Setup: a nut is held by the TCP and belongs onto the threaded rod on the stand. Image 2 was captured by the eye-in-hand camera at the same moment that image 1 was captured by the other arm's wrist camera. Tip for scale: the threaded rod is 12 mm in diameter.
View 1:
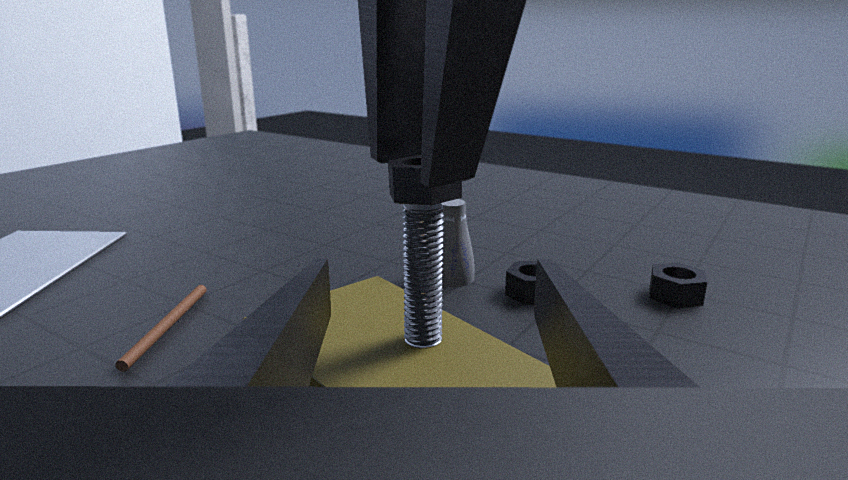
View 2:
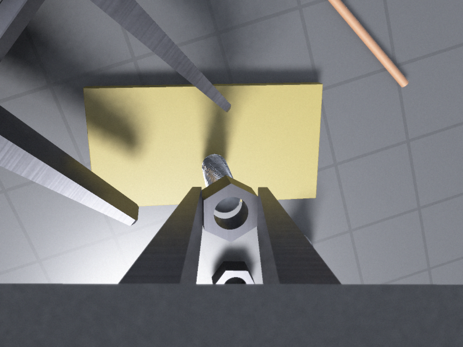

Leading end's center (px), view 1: [425, 196]
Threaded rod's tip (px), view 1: [423, 204]
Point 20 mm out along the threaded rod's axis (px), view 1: [423, 135]
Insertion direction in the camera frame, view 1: [0.00, 0.94, 0.35]
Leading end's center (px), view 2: [225, 203]
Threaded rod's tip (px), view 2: [225, 199]
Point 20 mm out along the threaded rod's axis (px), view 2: [232, 220]
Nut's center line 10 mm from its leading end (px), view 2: [231, 213]
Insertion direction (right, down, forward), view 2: [-0.12, -0.30, 0.94]
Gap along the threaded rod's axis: 2.3 mm
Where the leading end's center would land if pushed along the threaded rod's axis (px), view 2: [225, 201]
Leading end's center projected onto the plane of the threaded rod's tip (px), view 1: [425, 204]

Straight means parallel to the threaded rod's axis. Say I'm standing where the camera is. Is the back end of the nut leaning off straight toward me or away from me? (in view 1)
Away

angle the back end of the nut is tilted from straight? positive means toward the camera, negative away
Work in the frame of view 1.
-3°

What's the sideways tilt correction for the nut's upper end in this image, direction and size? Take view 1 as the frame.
Right, 3°

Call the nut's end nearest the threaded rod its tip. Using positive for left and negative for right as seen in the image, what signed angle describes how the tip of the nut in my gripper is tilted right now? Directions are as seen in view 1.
-3°
